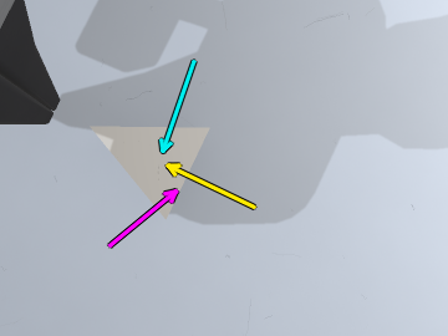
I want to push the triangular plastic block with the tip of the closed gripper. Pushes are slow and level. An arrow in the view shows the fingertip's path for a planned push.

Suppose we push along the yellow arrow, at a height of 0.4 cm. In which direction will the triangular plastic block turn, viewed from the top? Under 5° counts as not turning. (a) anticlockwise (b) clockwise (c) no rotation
c
